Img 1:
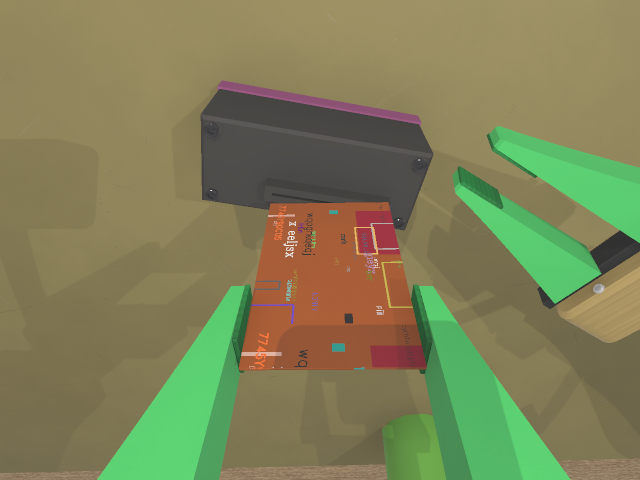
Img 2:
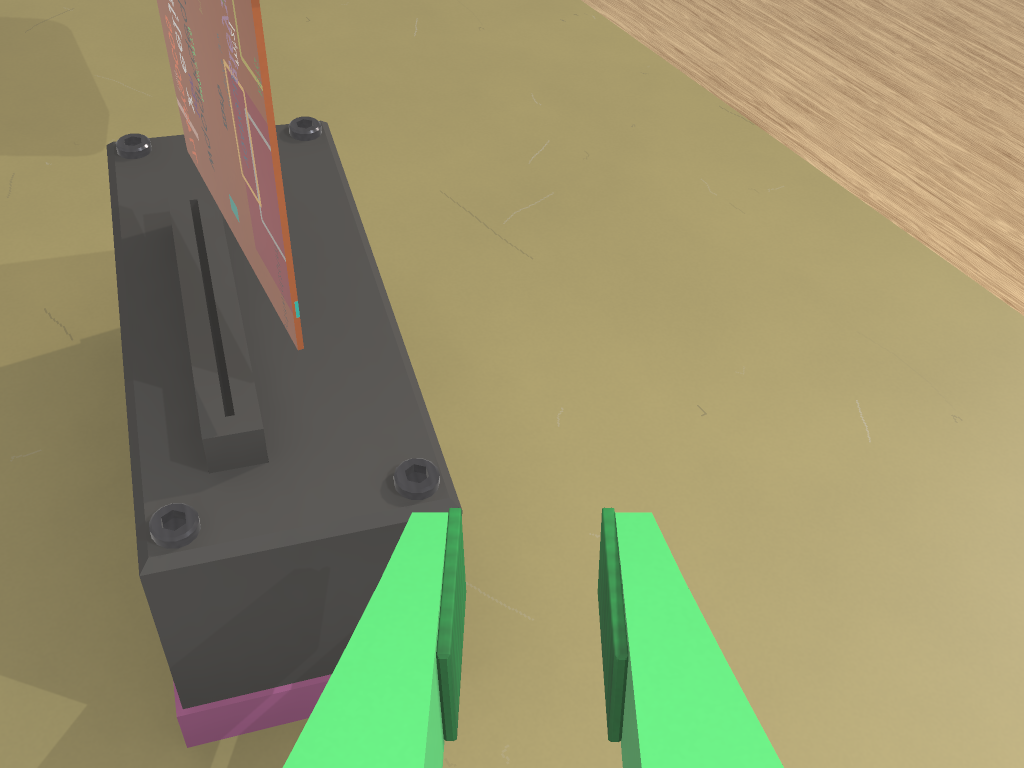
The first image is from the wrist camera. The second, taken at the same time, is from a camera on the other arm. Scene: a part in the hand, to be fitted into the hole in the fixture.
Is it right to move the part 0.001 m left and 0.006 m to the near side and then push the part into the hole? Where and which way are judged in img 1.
No. That move goes the wrong way. Turn the part 11 degrees clockwise, as seen from its rear end. Shift the part 0.001 m left and 0.006 m to the far side. Then push it straight in.
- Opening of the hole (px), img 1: (327, 202)
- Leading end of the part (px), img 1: (329, 203)
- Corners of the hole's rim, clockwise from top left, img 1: (273, 193), (379, 209), (379, 212), (273, 195)
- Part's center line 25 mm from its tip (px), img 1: (329, 237)
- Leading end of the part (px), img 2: (240, 240)
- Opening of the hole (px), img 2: (209, 296)
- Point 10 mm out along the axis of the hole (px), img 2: (200, 246)
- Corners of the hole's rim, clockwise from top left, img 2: (190, 203), (197, 202), (234, 410), (224, 412)
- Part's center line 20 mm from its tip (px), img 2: (220, 129)
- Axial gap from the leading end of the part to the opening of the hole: 0.010 m
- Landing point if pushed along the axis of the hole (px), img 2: (247, 290)
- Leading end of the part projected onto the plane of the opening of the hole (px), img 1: (329, 192)
